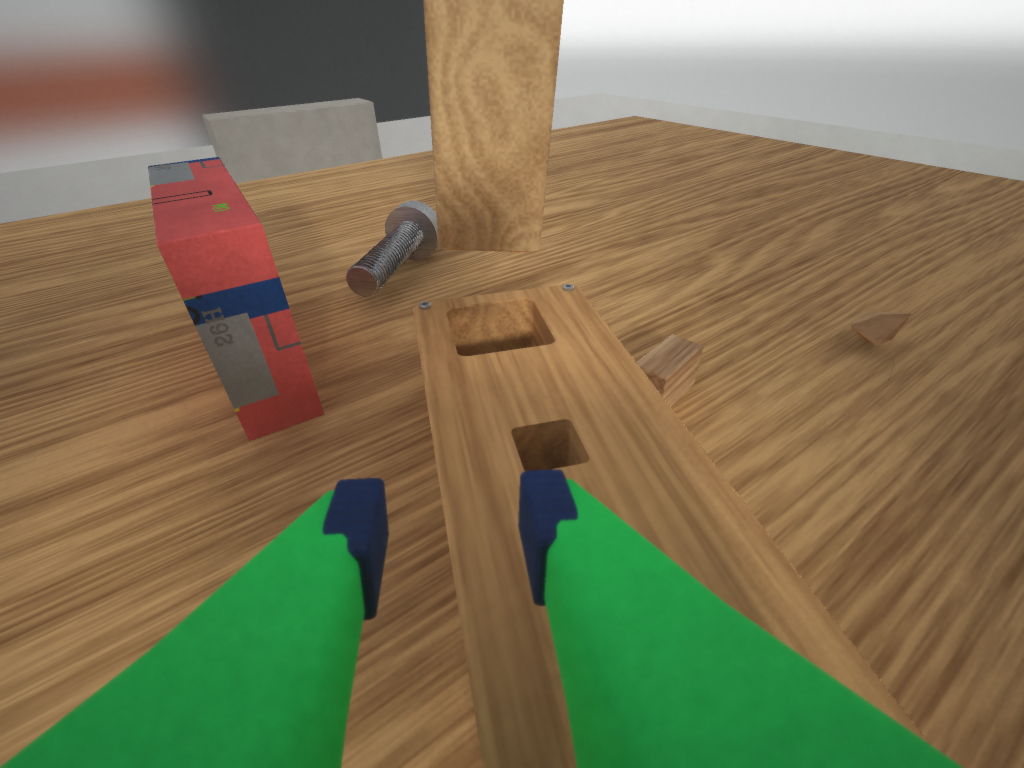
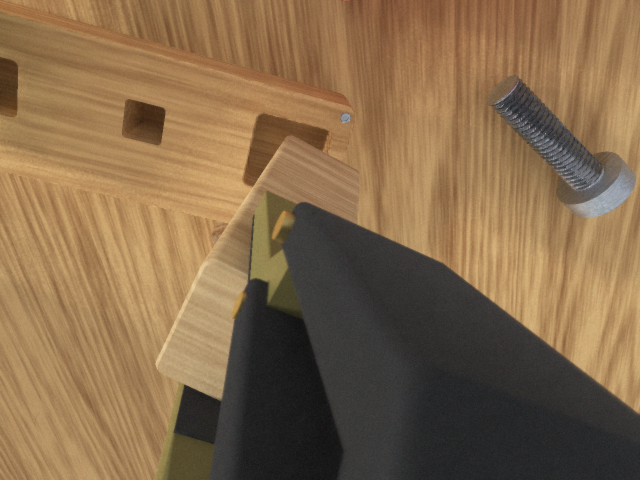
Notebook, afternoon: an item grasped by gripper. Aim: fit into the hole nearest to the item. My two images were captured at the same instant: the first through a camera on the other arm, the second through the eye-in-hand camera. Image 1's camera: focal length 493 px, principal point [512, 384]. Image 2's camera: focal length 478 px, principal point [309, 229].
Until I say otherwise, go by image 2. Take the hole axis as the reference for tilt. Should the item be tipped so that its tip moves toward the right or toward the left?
Its tip should move toward the left.
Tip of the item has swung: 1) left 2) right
2
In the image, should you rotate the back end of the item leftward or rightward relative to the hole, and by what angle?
Rightward, 8°
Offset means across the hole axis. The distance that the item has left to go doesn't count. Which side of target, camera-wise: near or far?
Far.
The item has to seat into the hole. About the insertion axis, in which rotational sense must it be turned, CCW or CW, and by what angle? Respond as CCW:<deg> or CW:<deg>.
CCW:12
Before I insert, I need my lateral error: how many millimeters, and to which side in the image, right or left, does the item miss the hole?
9 mm, right
